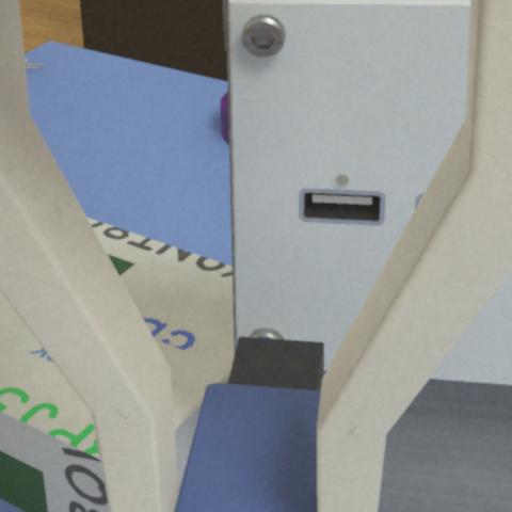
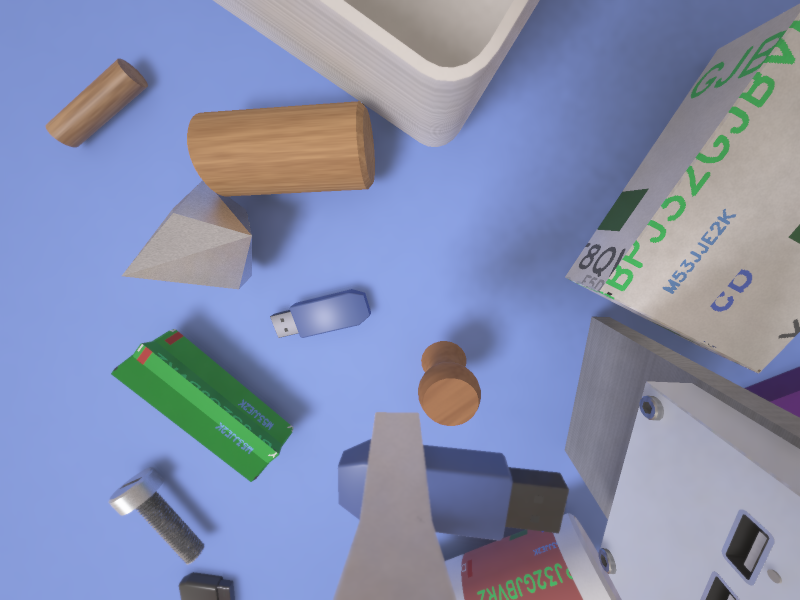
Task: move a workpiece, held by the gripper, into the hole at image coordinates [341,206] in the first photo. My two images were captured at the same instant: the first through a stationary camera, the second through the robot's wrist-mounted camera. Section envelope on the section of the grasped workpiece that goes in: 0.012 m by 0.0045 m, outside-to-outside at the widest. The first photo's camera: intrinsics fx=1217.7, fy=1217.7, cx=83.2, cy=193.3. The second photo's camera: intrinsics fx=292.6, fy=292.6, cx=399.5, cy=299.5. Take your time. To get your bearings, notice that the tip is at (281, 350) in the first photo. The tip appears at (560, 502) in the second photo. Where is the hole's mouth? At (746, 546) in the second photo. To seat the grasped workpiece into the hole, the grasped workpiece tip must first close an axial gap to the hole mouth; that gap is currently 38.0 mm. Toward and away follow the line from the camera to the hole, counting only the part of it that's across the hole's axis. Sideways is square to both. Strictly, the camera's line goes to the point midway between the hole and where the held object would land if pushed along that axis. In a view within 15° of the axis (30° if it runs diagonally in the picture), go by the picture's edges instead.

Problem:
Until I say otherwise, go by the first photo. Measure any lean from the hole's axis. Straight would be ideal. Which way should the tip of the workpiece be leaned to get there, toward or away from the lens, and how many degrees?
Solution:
Away from the lens, 2°

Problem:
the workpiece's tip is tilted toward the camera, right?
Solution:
yes

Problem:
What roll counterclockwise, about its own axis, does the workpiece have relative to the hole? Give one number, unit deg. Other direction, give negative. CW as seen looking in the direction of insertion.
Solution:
1

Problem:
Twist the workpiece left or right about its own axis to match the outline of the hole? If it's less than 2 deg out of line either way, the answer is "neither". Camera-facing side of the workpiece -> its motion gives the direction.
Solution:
neither

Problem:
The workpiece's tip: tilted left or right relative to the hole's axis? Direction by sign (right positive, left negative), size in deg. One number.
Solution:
1

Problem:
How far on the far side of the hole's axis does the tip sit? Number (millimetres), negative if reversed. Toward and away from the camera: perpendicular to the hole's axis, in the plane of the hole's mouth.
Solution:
2.5

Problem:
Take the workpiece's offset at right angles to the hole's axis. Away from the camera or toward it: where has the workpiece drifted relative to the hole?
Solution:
Away from it
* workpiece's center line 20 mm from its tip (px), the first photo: (263, 448)
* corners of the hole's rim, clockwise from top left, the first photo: (303, 192), (380, 195), (379, 221), (303, 217)
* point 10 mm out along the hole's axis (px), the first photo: (338, 238)
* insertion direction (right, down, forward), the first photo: [0.23, -0.49, 0.84]
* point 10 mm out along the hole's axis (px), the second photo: (695, 543)
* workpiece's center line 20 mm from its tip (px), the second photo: (466, 491)
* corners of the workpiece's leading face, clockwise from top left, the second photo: (560, 471), (570, 489), (559, 534), (551, 514)
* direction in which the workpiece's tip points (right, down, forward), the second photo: [0.99, 0.06, -0.09]
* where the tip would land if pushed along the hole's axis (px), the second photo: (746, 515)
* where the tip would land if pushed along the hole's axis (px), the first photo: (302, 214)

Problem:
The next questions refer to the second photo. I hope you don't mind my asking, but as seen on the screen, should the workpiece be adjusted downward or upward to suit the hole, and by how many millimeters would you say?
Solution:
Downward, 5.4 mm

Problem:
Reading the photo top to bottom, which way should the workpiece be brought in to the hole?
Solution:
Toward the bottom
